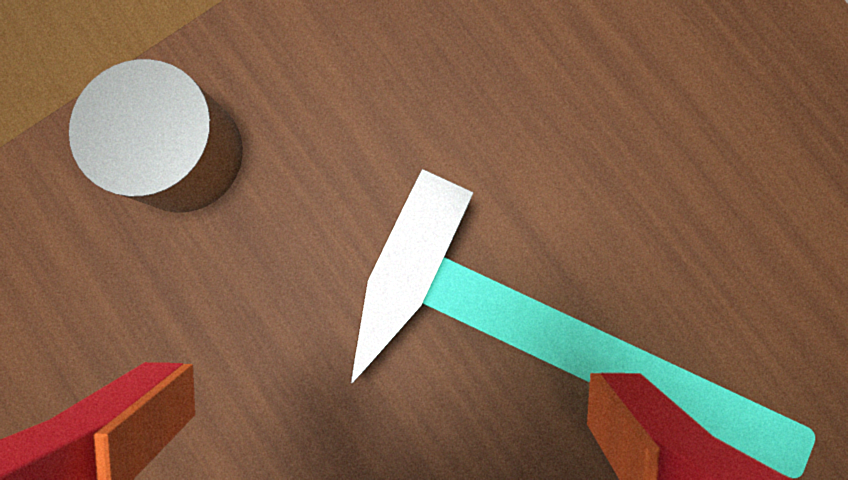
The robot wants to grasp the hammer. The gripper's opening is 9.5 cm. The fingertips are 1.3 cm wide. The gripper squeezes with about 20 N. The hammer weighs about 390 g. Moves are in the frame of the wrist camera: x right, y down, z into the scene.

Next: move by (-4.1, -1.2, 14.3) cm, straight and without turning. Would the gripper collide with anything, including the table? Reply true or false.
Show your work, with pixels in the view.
Path of the gripper's tip: (390, 393) to (328, 289)
Height above the table: 12.1 cm to -1.9 cm
After 10.7 cm, a finger hits the hammer at (464, 322).
Answer: true

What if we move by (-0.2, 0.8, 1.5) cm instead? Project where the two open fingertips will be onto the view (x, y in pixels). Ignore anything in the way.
(213, 401) and (564, 409)

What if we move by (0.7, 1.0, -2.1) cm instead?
(184, 464) and (653, 476)
